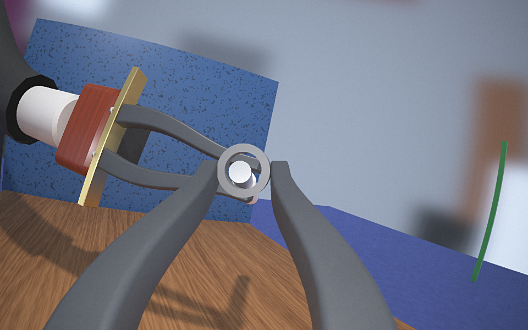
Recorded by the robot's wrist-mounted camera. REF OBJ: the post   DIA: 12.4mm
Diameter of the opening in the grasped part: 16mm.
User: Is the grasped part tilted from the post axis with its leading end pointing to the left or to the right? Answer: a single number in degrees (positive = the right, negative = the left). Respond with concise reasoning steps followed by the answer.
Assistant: Leading end at [245, 170]
10 mm back along its center line: [241, 170]
If it were straight, that would be at [244, 166]
The difference has a component of 2.7 px to the left
At about 2.42 px/mm, that's 2.7 / 2.42 = 1.1 mm
Its back end leans asin(1.1 / 10) = 6° that way, so its leading end points to the right
Answer: 6
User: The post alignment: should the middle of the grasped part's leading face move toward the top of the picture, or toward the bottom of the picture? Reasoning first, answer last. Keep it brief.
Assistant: Leading end at [245, 170], post at [239, 171]
Gap along the axis ≈ 28.1 mm
Pushed straight on, it lands at [248, 180]
Its miss has a component of 8.4 px toward the bottom of the picture
Scale that way ≈ 1.81 px/mm
Offset = 8.4 / 1.81 = 4.6 mm
Answer: Up
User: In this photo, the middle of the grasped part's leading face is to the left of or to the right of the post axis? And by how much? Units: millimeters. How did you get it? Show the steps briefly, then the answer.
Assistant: Leading end at [245, 170], post at [239, 171]
Gap along the axis ≈ 28.1 mm
Pushed straight on, it lands at [248, 180]
Its miss has a component of 8.8 px to the right
Scale that way ≈ 1.83 px/mm
Offset = 8.8 / 1.83 = 4.8 mm
Answer: 4.8 mm right
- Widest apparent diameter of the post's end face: 23 px
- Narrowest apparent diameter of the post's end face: 22 px
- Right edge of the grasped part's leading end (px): [271, 170]
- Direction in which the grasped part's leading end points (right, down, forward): [0.11, 0.03, 0.99]
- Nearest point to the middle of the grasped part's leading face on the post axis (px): [235, 160]
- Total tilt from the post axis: 12°
